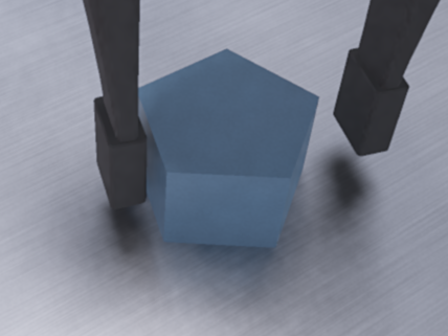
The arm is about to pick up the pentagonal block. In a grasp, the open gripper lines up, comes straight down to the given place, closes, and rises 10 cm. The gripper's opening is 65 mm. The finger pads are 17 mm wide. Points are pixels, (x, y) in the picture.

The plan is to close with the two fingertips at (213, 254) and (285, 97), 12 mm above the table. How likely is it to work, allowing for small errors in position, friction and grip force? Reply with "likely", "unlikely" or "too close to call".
likely
